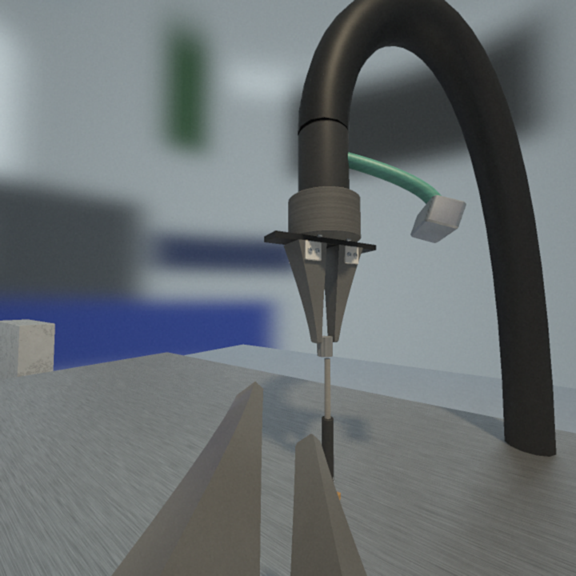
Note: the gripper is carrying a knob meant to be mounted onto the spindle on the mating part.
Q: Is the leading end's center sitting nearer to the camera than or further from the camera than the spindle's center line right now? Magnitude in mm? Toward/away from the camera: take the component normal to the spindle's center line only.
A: Unclear from this view: probably between 2 mm nearer and 17 mm further. A closer look or another angle would help.
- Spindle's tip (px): [327, 358]
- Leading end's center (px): [324, 355]
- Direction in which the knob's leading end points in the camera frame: [0.00, 1.00, -0.06]
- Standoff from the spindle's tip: 2 mm
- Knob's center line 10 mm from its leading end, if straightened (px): [324, 345]
